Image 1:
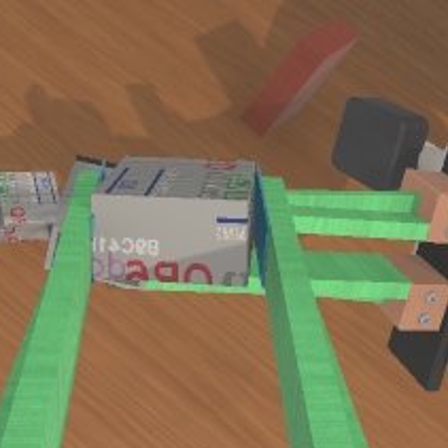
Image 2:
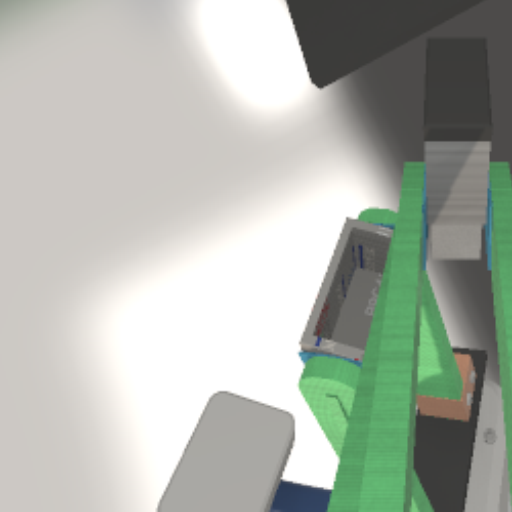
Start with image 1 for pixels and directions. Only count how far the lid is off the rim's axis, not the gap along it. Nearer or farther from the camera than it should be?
nearer
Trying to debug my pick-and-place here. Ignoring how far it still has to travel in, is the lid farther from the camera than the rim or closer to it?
Closer
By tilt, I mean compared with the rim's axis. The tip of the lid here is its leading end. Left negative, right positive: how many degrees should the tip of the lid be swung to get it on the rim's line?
-9°
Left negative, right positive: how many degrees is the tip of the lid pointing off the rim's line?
9°
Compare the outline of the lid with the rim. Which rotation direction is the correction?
Clockwise
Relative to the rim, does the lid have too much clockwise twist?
No.
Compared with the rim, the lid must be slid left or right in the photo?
Left
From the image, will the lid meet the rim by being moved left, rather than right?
Yes
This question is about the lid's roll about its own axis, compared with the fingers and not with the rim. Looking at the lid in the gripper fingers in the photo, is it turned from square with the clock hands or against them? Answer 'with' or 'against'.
against
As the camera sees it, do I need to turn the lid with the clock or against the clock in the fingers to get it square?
with
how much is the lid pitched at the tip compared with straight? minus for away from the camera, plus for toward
-5°
